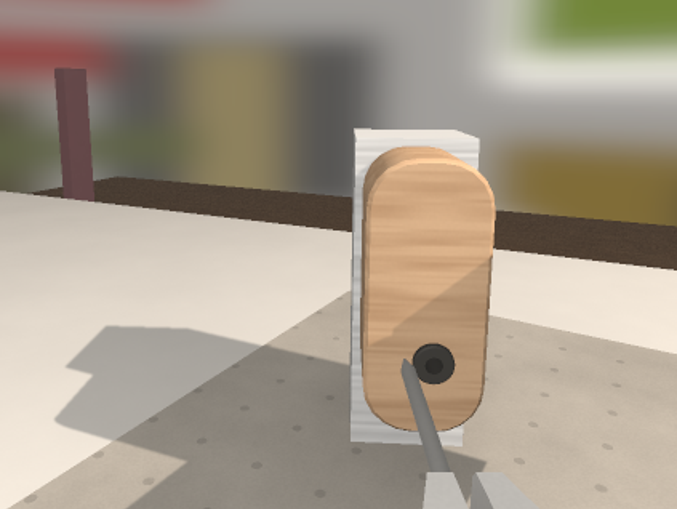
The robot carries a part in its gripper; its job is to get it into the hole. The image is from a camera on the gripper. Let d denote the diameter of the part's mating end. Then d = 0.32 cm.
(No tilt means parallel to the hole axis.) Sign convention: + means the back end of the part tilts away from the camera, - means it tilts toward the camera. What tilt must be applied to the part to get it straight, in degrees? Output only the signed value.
-4
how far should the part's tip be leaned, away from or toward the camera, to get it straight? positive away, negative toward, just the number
+4°
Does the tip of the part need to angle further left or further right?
Further right
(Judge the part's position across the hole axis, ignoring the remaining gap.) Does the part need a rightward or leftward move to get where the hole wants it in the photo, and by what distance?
Rightward, 6.2 mm
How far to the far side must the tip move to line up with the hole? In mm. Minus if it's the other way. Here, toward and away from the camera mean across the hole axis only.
+5.5
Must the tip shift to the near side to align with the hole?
no
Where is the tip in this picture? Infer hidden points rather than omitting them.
[404, 359]
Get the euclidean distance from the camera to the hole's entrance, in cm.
14.1 cm
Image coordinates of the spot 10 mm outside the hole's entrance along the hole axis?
[441, 388]
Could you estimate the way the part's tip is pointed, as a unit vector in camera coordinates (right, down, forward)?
[0.00, -0.23, 0.97]
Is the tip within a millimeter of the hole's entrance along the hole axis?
no
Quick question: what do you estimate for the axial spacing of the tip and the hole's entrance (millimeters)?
4.1 mm
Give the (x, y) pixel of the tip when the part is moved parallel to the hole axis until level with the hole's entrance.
[402, 351]
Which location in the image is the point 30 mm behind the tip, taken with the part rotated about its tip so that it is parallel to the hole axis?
[422, 440]
